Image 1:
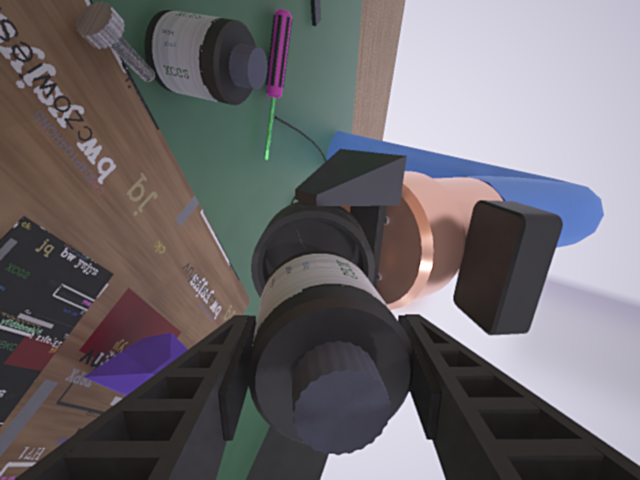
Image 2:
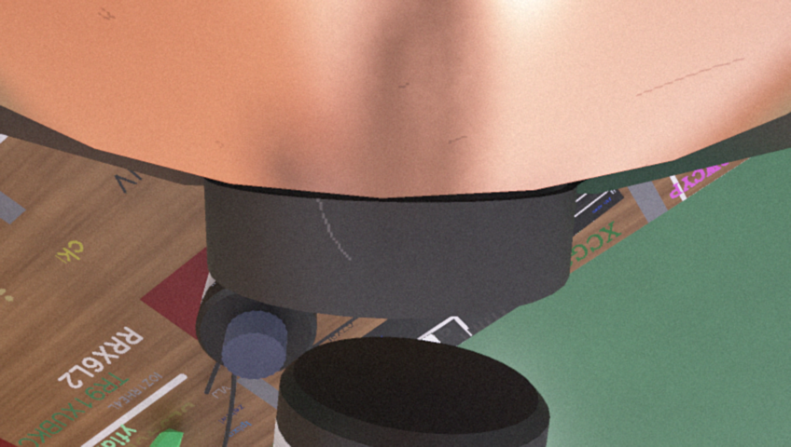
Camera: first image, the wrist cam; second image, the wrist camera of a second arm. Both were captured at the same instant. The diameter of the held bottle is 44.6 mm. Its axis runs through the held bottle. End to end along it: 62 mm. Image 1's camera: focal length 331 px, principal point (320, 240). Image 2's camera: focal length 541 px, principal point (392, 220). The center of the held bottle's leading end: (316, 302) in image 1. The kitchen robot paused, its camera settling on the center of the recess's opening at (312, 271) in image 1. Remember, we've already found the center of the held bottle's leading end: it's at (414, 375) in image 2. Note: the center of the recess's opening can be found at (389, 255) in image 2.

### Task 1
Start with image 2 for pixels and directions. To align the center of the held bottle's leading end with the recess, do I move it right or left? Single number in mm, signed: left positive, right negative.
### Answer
4.9
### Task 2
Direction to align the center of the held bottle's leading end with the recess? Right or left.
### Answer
left
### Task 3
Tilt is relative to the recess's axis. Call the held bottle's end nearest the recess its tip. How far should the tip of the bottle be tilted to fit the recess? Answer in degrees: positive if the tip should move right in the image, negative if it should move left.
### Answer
-5°
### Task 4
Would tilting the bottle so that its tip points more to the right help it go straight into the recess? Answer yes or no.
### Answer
no
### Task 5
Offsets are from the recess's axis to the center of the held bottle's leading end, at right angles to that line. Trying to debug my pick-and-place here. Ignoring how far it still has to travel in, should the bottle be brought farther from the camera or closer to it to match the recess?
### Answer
Farther
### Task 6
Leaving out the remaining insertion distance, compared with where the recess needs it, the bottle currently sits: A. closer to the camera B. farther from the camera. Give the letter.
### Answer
A
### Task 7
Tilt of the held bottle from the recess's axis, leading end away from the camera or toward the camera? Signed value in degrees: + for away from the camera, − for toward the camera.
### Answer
6
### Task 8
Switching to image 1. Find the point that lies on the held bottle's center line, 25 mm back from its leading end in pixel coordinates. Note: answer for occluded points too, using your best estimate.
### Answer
(323, 332)
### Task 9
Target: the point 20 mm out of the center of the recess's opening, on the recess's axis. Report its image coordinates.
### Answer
(311, 290)
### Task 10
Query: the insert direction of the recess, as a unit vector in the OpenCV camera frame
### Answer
[0.00, -0.30, 0.95]
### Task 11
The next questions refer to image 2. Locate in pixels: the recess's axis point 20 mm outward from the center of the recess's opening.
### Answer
(386, 367)
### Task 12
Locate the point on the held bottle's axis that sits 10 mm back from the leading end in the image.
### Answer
(408, 431)
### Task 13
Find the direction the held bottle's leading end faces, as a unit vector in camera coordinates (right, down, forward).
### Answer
[0.10, -0.99, -0.09]
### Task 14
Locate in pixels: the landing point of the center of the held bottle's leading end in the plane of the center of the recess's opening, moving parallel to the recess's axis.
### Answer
(418, 259)
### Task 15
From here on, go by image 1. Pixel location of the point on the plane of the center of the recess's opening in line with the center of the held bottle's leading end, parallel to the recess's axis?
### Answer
(316, 281)
